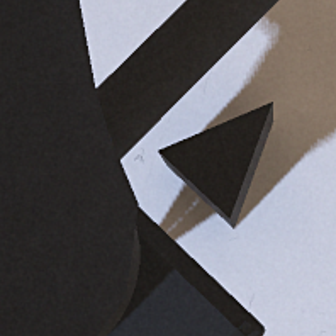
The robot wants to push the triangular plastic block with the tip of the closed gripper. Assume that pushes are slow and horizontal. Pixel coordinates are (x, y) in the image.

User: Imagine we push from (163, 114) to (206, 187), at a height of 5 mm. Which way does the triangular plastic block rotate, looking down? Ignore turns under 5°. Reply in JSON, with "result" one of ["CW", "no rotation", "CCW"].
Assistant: {"result": "CCW"}
